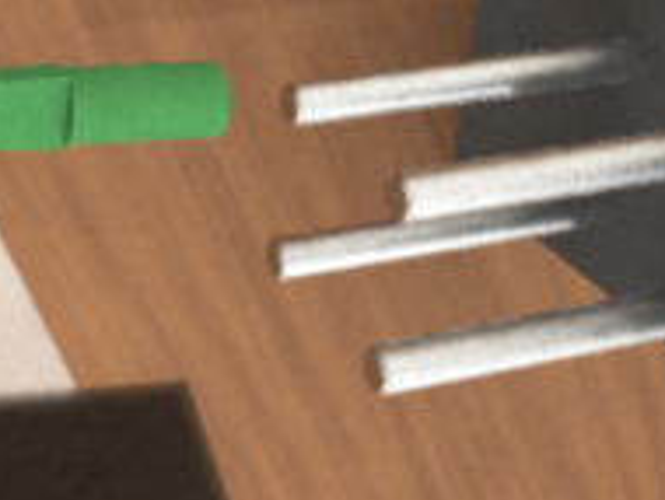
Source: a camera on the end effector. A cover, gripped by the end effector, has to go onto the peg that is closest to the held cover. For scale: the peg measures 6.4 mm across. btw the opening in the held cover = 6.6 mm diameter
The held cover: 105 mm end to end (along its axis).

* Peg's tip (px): (288, 105)
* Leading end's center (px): (214, 98)
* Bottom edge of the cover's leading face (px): (218, 136)
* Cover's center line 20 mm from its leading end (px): (77, 105)
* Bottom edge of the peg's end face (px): (291, 123)
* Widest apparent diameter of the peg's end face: 36 px
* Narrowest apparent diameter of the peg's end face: 17 px
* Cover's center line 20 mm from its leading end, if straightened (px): (78, 116)
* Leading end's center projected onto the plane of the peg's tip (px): (293, 88)
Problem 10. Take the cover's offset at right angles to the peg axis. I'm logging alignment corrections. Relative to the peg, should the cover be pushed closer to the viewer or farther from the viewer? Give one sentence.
It should be pushed farther from the viewer.
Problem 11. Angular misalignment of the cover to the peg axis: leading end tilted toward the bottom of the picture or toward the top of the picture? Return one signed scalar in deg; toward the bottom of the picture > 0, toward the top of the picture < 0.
4
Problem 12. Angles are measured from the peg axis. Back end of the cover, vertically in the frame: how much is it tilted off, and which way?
4°, up
